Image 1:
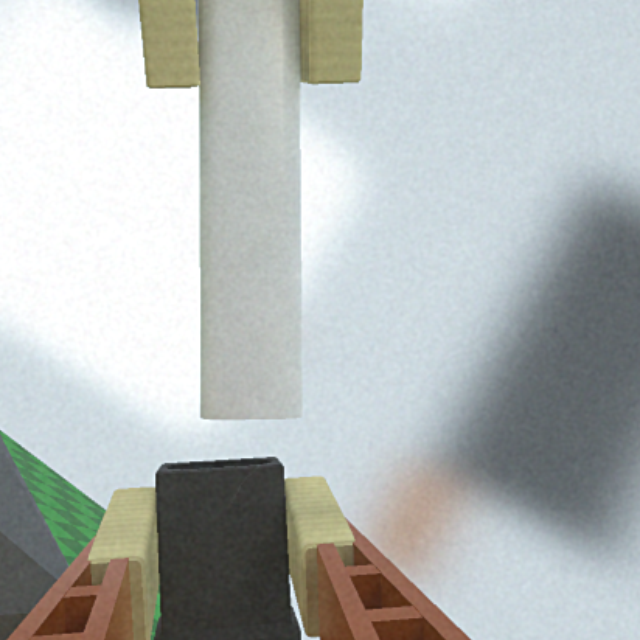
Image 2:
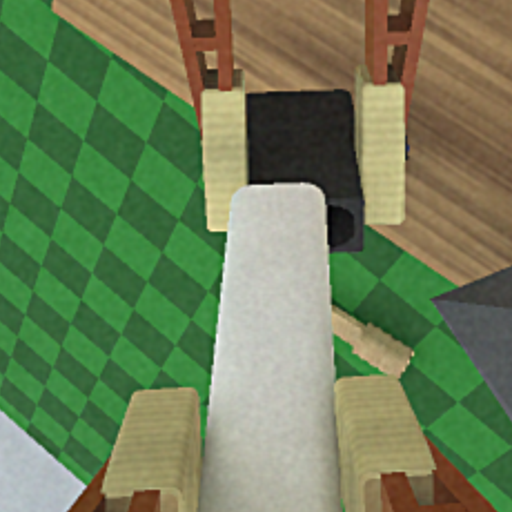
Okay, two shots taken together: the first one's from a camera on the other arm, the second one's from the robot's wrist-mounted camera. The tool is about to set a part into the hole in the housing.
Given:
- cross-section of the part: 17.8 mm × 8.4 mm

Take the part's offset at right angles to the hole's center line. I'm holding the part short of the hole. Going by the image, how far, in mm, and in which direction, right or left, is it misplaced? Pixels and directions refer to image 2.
5.3 mm, left
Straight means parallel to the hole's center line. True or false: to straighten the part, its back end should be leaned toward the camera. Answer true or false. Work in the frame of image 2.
false
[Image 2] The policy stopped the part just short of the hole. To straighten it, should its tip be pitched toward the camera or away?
Its tip should be pitched toward the camera.
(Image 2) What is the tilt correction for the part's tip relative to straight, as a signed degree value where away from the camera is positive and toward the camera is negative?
-3°
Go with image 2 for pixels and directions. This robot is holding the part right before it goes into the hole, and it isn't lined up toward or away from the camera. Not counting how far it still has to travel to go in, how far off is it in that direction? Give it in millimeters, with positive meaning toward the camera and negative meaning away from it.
+13.2 mm
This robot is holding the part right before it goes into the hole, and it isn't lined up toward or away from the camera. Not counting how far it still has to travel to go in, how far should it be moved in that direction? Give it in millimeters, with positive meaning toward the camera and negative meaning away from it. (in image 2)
-13.2 mm
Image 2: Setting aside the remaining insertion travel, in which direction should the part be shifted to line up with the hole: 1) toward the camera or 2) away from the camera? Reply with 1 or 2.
2
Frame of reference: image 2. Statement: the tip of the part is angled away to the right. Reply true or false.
true
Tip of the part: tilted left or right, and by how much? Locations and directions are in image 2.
Right by 2°
